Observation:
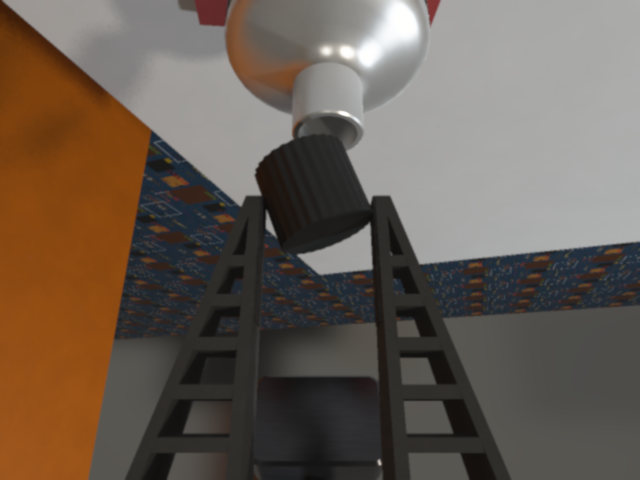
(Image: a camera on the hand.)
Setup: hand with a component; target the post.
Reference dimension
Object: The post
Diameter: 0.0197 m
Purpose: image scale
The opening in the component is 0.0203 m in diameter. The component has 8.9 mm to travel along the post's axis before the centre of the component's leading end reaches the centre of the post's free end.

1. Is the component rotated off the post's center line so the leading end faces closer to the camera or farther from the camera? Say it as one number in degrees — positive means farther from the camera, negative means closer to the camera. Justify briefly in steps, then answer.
If it were straight, the component would be seen about 58° from end-on
It's seen about 63° from end-on
Its back end leans 63 - 58 = 5° farther from the camera, so its leading end points closer to the camera
Answer: -5
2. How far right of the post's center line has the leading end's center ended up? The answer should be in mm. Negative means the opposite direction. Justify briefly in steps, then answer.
Leading end at (299, 162), post at (327, 135)
Gap along the axis ≈ 8.9 mm
Pushed straight on, it lands at (300, 134)
Its miss has a component of 27.8 px left
Scale that way ≈ 3.66 px/mm
Offset = 27.8 / 3.66 = 7.6 mm
Answer: -7.6
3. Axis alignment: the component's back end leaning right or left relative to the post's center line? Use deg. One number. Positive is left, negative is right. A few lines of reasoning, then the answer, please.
Leading end at (299, 162)
20 mm back along its center line: (326, 229)
If it were straight, that would be at (298, 232)
The difference has a component of 28.2 px right
At about 4.01 px/mm, that's 28.2 / 4.01 = 7.0 mm
Its back end leans asin(7.0 / 20) = 20° that way, so its leading end points left
Answer: -20
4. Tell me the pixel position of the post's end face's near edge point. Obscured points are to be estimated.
(329, 111)
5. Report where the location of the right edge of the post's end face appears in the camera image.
(363, 135)
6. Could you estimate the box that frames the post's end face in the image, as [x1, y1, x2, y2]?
[292, 111, 364, 155]
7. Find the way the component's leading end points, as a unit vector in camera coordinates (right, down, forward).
[-0.35, -0.89, 0.29]
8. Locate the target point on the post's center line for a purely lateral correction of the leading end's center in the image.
(328, 162)
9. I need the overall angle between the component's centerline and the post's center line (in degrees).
21°
